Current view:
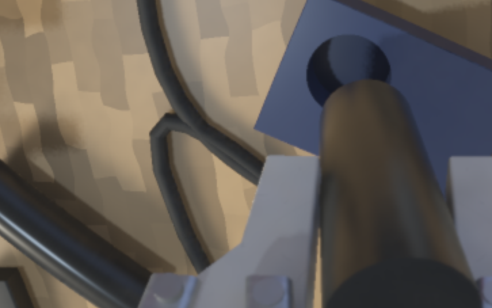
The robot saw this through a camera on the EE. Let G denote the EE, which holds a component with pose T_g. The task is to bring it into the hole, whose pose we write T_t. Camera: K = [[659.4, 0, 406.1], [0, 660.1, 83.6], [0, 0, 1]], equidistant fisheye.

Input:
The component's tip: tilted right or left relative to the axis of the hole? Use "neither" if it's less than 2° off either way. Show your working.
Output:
Tip at (366, 124)
50 mm back along its center line: (388, 245)
If it were straight, that would be at (358, 233)
The difference has a component of 32.3 px right
At about 6.53 px/mm, that's 32.3 / 6.53 = 4.9 mm
Its back end leans asin(4.9 / 50) = 6° that way, so its tip points left
=> Left
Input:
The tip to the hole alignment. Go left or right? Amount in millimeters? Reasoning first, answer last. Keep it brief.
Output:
Tip at (366, 124), hole at (348, 76)
Gap along the axis ≈ 30.2 mm
Pushed straight in, it lands at (369, 86)
Its miss has a component of 22.3 px right
Scale that way ≈ 3.76 px/mm
Offset = 22.3 / 3.76 = 5.9 mm
=> Left, 5.9 mm
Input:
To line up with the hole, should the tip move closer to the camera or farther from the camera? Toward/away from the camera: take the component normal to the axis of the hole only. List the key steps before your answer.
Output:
Tip at (366, 124), hole at (348, 76)
Gap along the axis ≈ 30.2 mm
Pushed straight in, it lands at (369, 86)
Its miss has a component of 7.5 px farther from the camera
Scale that way ≈ 3.62 px/mm
Offset = 7.5 / 3.62 = 2.1 mm
=> Closer
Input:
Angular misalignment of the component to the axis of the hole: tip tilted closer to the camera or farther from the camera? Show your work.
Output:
If it were straight, the component would be seen about 19° from end-on
It's seen about 22° from end-on
Its back end leans 22 - 19 = 3° farther from the camera, so its tip points closer to the camera
=> Closer
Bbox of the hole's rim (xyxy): [306, 34, 391, 117]
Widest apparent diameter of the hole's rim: 85 px
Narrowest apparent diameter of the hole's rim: 82 px
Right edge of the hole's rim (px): (390, 82)
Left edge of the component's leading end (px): (319, 119)
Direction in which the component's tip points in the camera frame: [-0.12, -0.32, 0.94]
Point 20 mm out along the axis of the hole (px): (344, 98)
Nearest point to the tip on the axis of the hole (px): (341, 112)
